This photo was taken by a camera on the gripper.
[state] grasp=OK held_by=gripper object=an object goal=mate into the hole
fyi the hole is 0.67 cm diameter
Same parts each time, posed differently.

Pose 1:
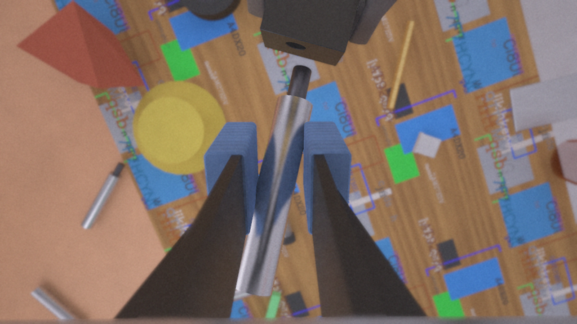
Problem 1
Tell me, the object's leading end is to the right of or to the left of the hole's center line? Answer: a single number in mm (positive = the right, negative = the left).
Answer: 4.1
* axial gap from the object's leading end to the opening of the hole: 6.3 mm

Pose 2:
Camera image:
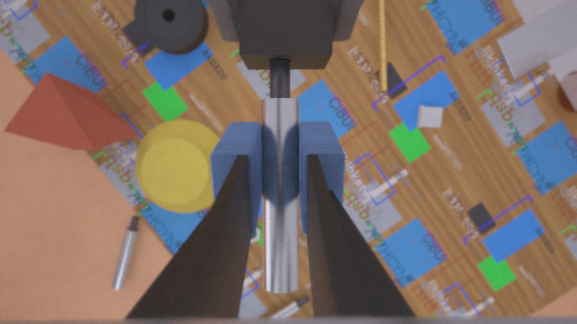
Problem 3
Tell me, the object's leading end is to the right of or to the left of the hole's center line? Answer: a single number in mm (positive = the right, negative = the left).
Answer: 0.0
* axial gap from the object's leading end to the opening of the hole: 0.2 mm

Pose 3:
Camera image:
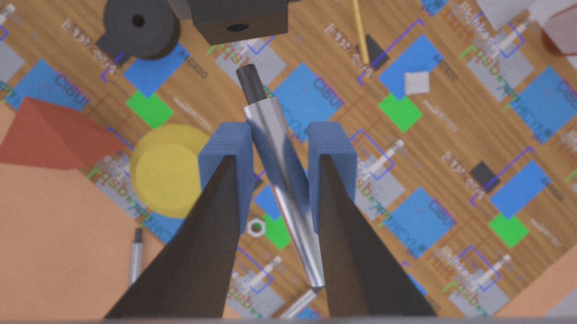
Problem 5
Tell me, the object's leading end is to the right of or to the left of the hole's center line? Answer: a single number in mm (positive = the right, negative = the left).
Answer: 0.1
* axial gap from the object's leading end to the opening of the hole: 11.3 mm

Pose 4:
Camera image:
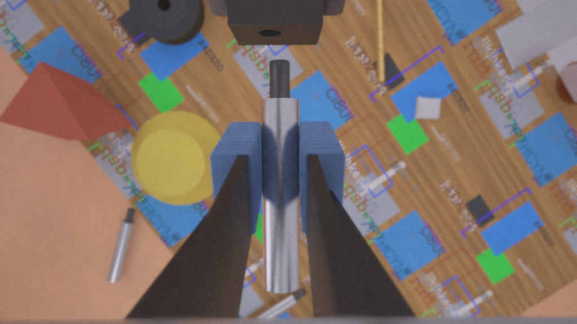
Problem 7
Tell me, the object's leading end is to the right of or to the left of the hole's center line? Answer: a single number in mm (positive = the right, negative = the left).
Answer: 2.8
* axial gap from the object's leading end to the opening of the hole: 8.0 mm
